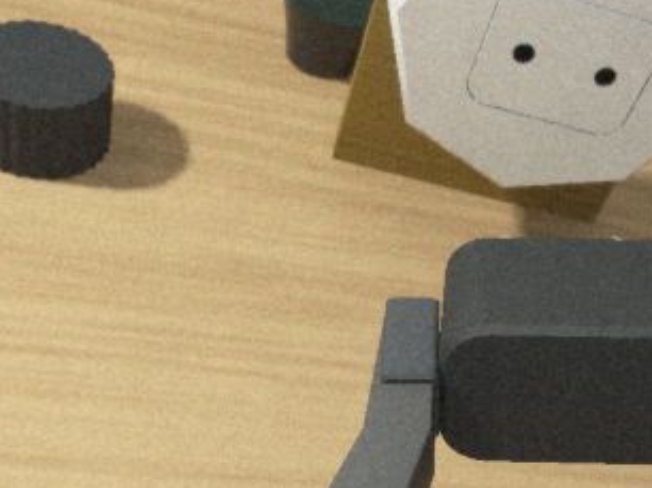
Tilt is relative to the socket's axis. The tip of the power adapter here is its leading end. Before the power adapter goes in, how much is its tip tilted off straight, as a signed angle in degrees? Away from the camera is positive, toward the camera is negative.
+11°

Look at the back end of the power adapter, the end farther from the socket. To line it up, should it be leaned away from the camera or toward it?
Away

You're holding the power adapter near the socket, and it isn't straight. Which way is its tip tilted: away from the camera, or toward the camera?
away

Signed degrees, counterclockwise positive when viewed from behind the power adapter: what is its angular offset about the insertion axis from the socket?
+18

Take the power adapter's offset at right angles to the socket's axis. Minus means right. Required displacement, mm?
-5 mm

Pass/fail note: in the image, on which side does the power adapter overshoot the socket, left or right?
Left

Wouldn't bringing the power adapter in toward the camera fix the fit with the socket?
No

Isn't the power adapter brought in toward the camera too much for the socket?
Yes
